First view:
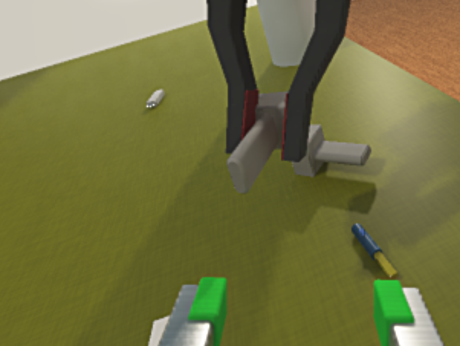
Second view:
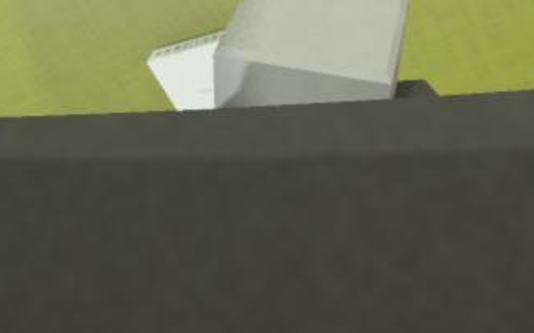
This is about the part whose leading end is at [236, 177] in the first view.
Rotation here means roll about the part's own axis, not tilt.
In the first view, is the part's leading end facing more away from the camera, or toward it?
Toward

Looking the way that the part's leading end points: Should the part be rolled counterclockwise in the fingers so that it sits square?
Yes
